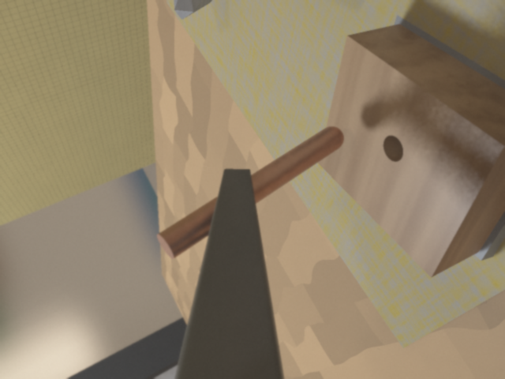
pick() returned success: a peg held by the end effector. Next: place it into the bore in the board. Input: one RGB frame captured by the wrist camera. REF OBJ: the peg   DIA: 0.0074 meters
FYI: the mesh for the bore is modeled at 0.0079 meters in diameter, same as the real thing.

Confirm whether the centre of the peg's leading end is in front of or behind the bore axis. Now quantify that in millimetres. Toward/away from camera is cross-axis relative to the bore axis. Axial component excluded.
11 mm behind

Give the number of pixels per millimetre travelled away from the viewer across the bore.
2.4

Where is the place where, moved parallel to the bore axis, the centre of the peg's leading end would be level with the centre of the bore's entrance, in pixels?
(358, 126)

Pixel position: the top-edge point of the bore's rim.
(388, 135)

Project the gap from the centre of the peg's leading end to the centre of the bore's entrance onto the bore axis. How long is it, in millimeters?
7 mm

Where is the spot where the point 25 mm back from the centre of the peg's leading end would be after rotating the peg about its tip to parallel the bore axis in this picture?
(269, 155)

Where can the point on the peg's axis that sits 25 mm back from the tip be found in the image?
(277, 173)

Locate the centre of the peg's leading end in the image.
(339, 133)

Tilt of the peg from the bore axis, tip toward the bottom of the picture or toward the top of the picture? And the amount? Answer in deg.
12 deg up

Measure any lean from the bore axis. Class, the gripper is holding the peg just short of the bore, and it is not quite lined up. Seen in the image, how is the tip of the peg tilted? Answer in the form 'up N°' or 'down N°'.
up 12°

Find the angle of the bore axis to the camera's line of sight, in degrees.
49

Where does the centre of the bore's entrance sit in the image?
(393, 148)

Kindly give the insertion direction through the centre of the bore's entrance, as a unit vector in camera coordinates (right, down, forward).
[0.86, -0.30, 0.42]

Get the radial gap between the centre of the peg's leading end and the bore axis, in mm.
15
